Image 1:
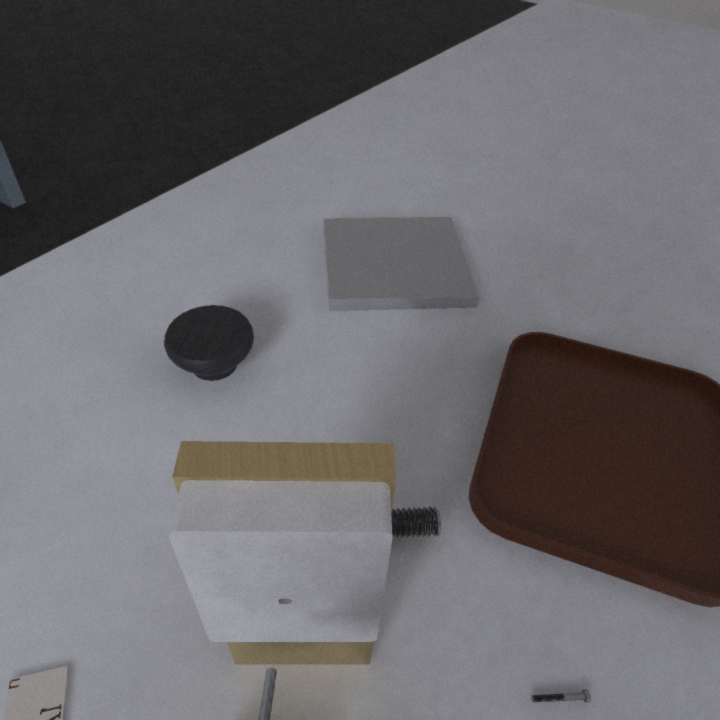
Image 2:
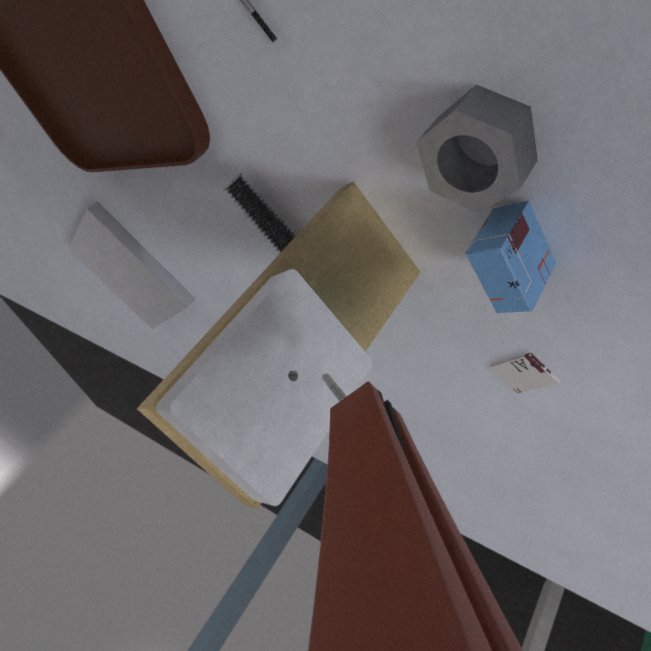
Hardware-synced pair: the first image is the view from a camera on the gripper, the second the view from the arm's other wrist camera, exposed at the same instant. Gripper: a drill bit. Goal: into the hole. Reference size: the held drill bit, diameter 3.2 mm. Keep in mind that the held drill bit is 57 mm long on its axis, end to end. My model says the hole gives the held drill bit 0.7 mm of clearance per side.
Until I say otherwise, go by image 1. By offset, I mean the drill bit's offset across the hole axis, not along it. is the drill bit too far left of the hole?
yes

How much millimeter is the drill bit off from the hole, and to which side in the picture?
2 mm to the left

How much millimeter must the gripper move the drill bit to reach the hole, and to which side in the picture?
2 mm to the right

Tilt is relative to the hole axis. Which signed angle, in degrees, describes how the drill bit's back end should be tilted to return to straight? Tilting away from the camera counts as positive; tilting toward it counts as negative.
+29°

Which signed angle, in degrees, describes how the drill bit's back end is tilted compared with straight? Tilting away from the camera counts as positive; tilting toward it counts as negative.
-29°

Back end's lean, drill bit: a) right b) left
b

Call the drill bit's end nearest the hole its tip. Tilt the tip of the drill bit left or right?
Left

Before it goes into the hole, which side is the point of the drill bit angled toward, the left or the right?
It's angled toward the right.
